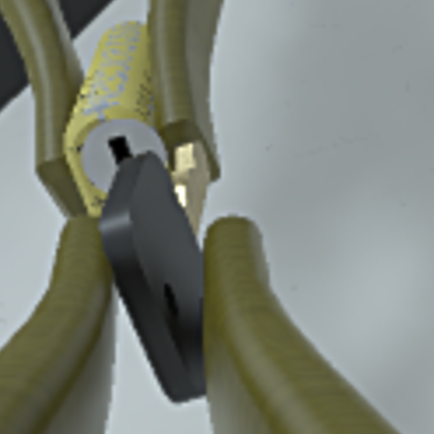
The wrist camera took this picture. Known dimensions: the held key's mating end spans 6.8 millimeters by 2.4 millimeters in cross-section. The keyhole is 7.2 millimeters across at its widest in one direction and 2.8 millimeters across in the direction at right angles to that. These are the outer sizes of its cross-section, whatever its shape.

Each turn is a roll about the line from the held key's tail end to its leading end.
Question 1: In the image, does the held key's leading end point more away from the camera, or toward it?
away
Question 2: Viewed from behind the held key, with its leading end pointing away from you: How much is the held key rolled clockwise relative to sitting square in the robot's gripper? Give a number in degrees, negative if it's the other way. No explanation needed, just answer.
-22
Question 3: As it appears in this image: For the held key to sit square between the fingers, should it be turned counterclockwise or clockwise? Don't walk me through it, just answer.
clockwise
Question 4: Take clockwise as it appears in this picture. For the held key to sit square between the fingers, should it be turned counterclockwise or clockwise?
clockwise
